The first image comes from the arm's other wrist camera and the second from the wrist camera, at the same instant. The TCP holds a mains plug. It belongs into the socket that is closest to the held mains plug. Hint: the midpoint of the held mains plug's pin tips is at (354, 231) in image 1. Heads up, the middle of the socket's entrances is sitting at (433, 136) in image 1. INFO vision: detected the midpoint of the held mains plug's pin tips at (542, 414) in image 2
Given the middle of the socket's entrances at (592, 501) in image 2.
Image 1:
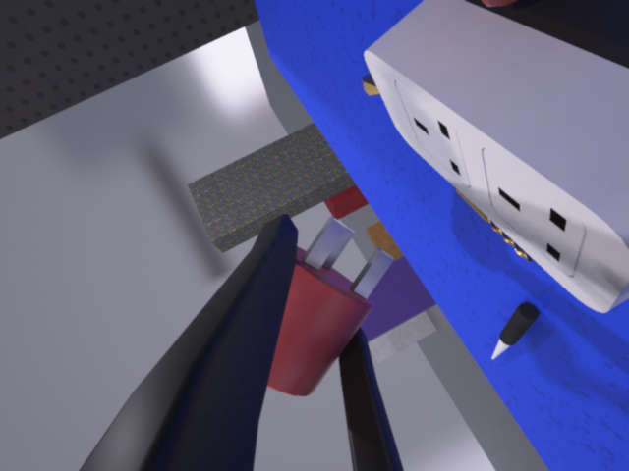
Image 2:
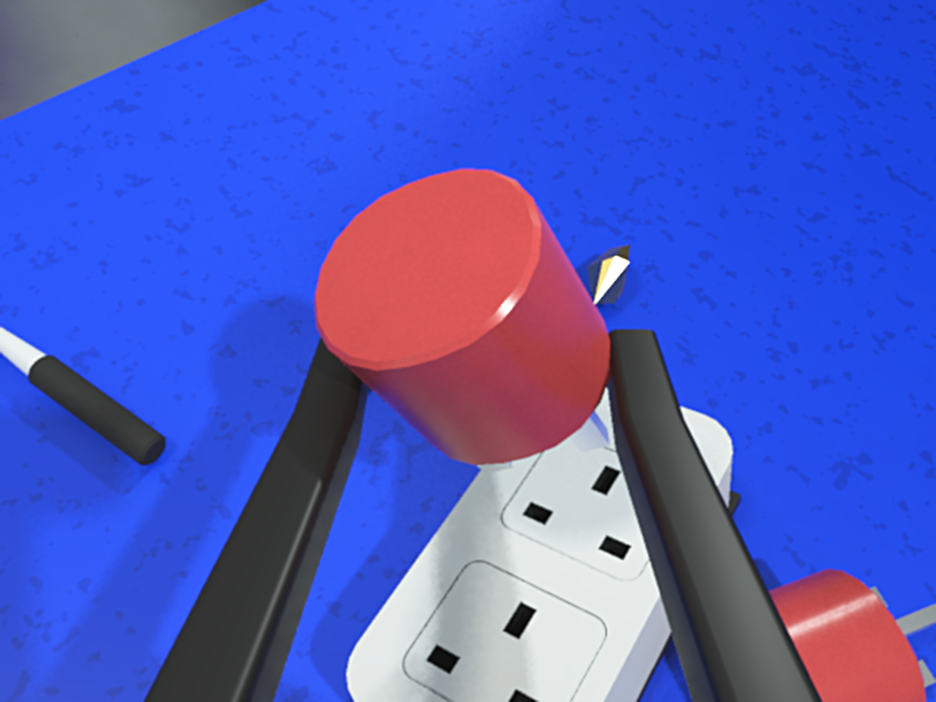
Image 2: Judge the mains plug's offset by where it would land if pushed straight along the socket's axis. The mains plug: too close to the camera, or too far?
Too close
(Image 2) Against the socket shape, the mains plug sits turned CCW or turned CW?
CCW
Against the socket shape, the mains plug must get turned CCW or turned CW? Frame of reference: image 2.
CW
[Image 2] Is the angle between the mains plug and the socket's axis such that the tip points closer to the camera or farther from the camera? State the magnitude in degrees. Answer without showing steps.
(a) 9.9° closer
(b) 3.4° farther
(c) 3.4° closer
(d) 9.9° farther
d
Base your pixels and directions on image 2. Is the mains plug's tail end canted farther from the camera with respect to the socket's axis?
no
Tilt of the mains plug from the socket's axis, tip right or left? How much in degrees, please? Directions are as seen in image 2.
15.6° right
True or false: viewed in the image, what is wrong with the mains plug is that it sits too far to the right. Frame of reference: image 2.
False
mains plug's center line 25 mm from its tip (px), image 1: (318, 285)
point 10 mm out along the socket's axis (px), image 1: (411, 153)
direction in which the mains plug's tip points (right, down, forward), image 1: [0.56, -0.83, -0.07]
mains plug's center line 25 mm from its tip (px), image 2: (499, 360)
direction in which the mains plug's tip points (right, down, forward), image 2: [0.42, 0.49, 0.76]
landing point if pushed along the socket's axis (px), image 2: (560, 522)
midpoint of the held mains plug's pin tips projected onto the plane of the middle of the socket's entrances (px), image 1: (451, 157)
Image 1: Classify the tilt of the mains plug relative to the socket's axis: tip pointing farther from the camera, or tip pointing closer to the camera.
farther
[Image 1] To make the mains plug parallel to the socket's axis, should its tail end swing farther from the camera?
yes
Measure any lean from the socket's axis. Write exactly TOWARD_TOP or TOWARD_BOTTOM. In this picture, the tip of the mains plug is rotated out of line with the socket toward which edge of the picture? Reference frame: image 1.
TOWARD_TOP
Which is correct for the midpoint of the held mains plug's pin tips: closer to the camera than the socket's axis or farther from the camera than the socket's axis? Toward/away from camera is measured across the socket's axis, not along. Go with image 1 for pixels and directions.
closer
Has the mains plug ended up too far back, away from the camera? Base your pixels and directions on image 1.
No
